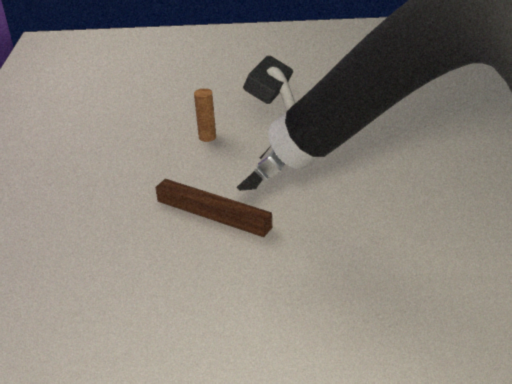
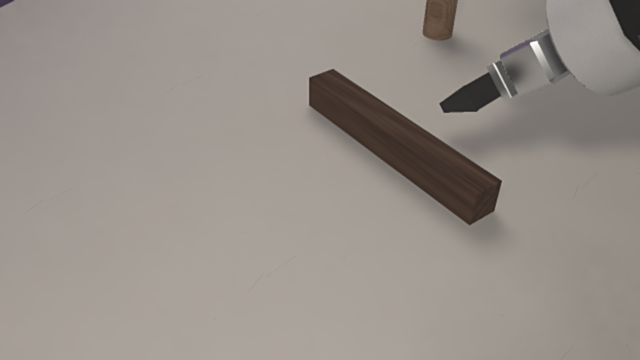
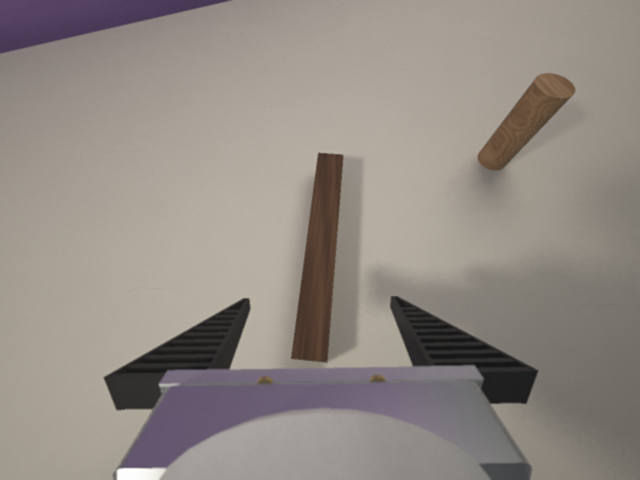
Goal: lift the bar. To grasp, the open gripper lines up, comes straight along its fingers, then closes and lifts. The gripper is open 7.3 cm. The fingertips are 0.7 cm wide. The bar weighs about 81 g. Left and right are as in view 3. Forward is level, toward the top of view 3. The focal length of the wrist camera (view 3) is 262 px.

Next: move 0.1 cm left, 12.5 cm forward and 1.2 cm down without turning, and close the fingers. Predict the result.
The fingers miss it, and close on air.

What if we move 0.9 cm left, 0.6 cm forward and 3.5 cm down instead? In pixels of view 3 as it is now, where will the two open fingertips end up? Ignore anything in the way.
[250, 305] and [362, 303]

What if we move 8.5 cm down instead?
[275, 324] and [365, 322]
